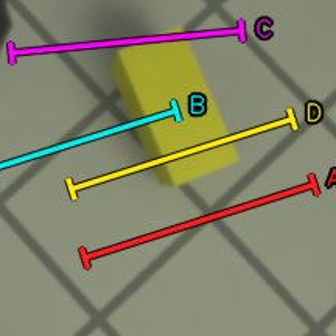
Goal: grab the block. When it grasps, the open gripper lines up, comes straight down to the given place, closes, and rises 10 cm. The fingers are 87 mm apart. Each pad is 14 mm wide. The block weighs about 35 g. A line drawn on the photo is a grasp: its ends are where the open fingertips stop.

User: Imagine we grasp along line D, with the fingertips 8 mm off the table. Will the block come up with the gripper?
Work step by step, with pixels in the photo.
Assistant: Open fingertips: (71, 189) and (292, 119)
Way in: clear.
The fingers overlap it by 25 mm from their tips.
Width at the pads: 23 mm
Once gripped, the pads press on it head-on.
Weight: about 35 g
Center of mass: (169, 110), 17 mm horizontally from the middle of where it's gripped
The pads can hold that.
Answer: Yes.
